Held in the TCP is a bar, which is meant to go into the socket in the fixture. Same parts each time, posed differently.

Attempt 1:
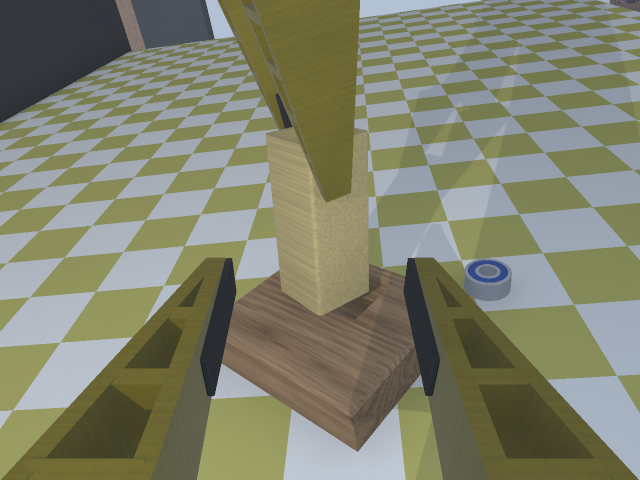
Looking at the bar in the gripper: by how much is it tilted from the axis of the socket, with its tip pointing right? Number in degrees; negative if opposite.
-5
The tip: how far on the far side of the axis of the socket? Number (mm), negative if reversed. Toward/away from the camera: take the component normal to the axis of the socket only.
-3.8
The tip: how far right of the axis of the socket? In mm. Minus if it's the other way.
-10.5
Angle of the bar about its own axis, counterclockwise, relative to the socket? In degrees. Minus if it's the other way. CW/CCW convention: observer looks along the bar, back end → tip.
-10
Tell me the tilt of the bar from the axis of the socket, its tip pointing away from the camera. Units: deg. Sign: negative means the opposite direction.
-5
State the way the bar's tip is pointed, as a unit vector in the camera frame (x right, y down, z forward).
[0.05, 0.90, 0.44]

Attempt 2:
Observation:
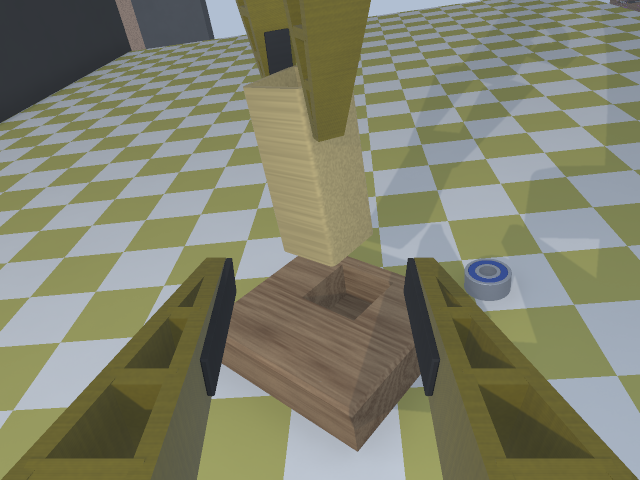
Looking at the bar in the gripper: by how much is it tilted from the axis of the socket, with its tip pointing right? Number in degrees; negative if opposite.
+2
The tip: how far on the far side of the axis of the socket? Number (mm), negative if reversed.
+2.2
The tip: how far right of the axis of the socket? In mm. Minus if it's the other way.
-5.4
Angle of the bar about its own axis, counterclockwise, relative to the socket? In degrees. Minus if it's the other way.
+1
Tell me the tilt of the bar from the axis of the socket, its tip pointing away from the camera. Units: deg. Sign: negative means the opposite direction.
-1
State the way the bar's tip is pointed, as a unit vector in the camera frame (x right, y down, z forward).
[0.17, 0.84, 0.51]

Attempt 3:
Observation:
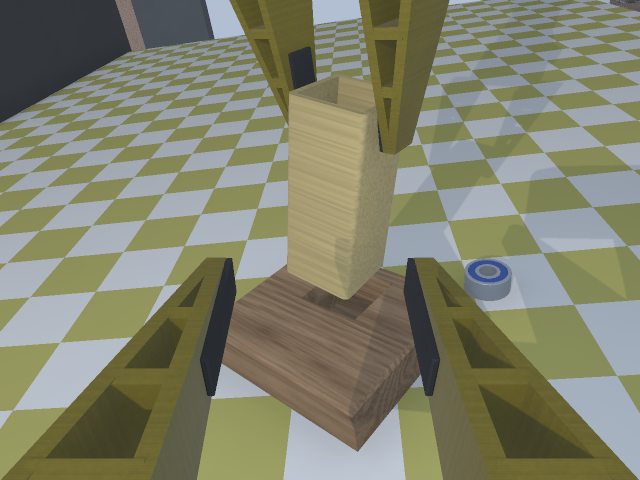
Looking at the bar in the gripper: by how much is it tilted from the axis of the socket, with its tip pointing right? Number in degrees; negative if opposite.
-11
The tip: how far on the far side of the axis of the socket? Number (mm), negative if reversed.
-17.0
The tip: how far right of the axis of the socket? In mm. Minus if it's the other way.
-3.8
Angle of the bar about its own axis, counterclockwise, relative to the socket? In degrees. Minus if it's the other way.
+5
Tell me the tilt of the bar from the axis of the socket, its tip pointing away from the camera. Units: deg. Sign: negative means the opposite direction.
+3
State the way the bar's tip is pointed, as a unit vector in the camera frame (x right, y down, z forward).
[-0.05, 0.82, 0.57]

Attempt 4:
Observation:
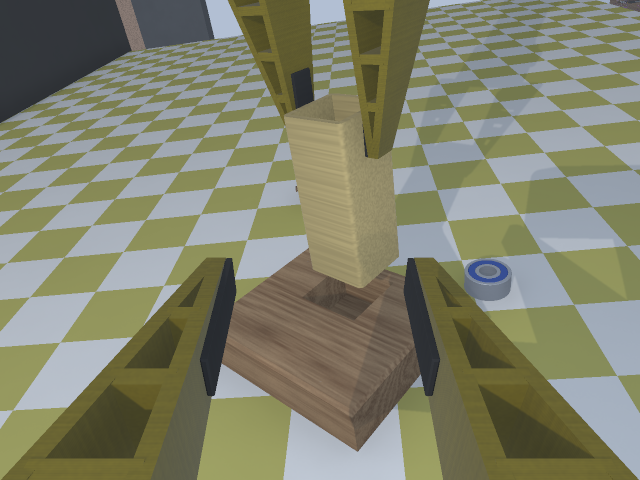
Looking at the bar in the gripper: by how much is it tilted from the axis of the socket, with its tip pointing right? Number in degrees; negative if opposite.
0
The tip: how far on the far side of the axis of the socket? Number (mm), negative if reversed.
+3.6
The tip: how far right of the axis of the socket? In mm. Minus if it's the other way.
+5.5
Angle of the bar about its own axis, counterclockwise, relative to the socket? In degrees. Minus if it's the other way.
-1
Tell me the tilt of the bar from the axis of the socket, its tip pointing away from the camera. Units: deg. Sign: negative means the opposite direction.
0
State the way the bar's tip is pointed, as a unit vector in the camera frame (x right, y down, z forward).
[0.15, 0.84, 0.52]

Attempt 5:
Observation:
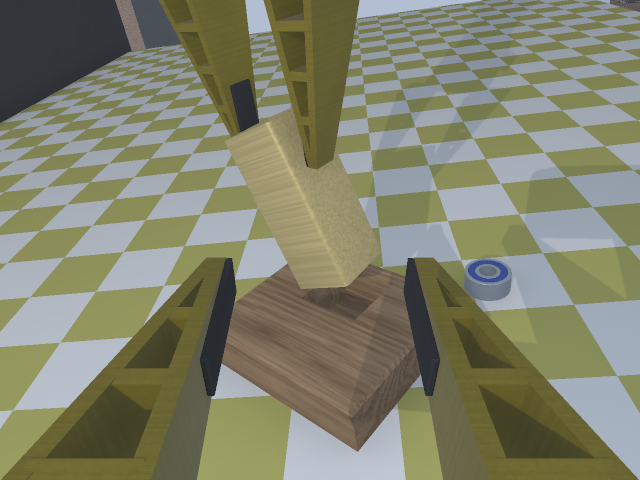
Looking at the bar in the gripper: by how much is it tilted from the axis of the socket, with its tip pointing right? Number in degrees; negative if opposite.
+16
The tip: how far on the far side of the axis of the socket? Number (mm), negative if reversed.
-2.1
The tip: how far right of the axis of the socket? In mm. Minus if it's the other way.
-1.8
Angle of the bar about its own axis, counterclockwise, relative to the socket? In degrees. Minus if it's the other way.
+5
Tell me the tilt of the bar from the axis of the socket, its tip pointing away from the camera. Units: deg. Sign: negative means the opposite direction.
-13
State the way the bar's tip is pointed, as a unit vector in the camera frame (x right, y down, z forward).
[0.42, 0.86, 0.29]
